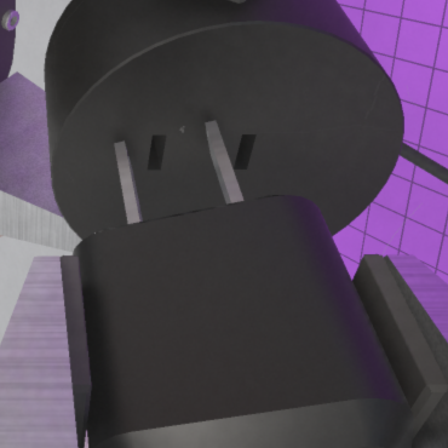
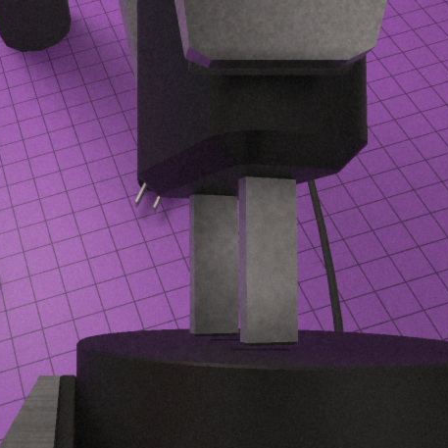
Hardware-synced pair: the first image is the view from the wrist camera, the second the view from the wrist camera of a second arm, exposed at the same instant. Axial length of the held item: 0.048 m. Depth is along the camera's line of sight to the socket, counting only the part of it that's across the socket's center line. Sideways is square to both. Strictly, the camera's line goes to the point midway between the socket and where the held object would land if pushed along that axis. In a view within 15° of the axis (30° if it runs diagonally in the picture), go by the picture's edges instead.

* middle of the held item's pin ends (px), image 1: (167, 146)
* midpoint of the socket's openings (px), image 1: (200, 152)
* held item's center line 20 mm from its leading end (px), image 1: (195, 255)
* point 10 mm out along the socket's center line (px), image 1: (215, 202)
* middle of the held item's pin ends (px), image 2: (239, 340)
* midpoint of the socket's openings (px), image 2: (246, 344)
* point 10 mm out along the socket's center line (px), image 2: (245, 266)
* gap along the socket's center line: 0.0010 m
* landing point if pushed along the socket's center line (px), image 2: (239, 348)
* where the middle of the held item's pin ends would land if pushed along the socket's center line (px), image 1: (166, 141)
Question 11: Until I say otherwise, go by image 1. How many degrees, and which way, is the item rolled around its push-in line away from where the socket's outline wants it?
17° counterclockwise.
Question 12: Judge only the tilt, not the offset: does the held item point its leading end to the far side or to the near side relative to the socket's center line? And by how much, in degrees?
0°
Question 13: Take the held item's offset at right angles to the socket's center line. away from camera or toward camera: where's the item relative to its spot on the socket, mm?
toward camera, 3.7 mm
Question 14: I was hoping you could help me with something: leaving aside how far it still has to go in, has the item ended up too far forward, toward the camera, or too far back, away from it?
forward
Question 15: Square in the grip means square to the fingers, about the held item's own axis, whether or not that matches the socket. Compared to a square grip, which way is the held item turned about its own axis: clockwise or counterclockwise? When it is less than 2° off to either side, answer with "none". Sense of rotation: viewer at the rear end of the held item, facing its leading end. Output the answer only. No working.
counterclockwise
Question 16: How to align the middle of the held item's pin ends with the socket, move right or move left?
right
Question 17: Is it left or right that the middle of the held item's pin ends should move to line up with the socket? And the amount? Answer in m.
0.0042 m right
